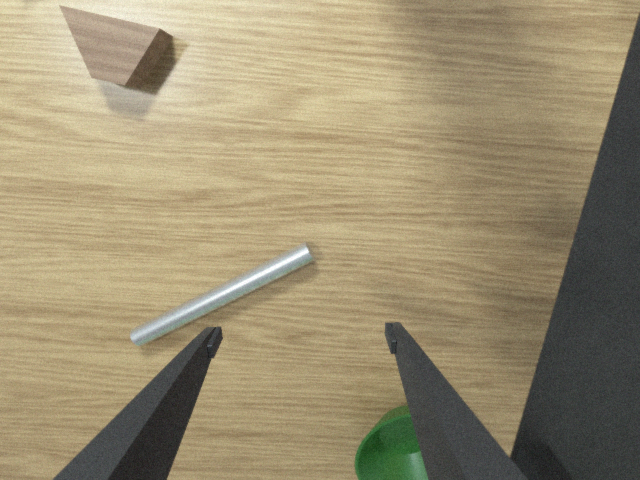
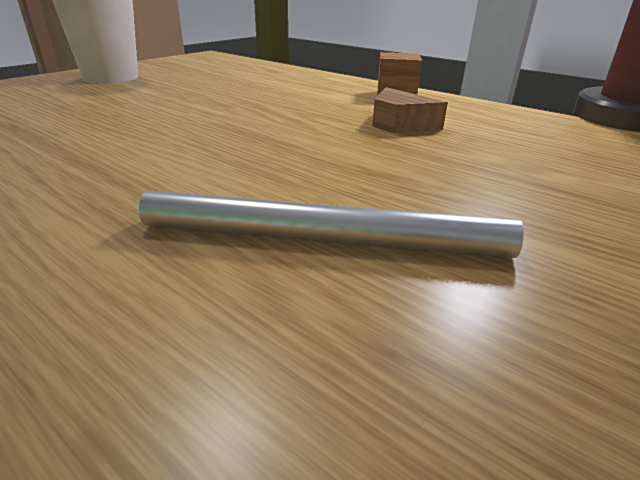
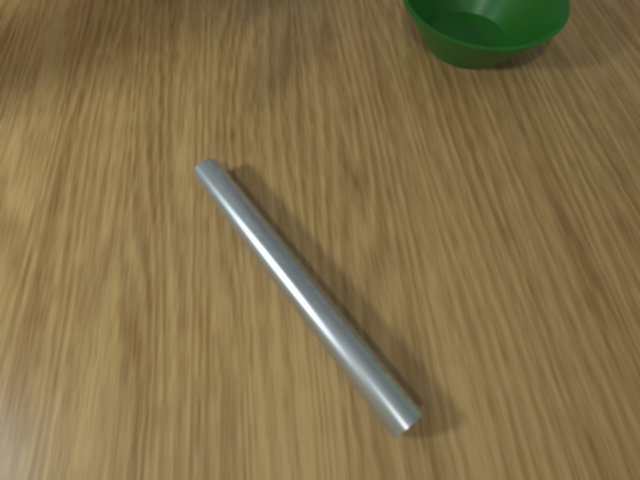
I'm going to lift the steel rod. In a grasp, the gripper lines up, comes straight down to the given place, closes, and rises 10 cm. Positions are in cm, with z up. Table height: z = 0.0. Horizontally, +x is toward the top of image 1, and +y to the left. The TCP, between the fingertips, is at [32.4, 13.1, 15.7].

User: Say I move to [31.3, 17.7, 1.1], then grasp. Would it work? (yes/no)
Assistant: no

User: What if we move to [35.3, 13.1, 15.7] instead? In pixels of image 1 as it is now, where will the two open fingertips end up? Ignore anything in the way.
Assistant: [216, 273] and [388, 268]

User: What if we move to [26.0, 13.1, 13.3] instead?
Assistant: [242, 406] and [371, 403]
